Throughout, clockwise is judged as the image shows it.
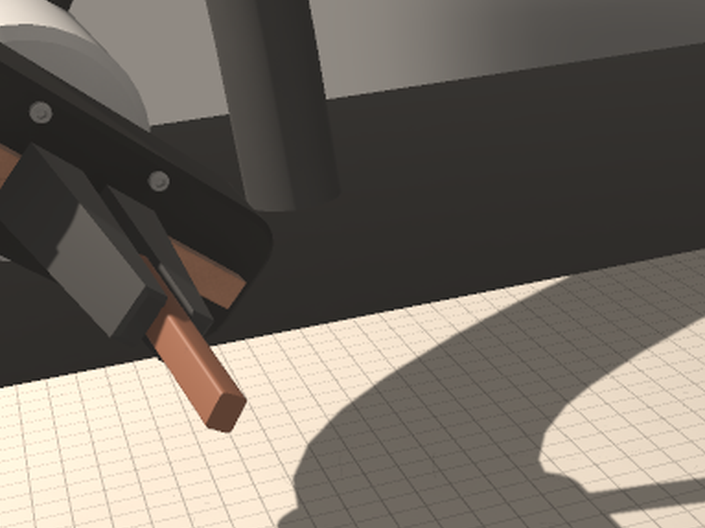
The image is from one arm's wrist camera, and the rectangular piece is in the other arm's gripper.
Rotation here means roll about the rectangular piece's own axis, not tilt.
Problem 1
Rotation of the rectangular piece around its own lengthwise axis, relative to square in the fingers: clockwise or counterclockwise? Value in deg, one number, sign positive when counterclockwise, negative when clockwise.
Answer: 10
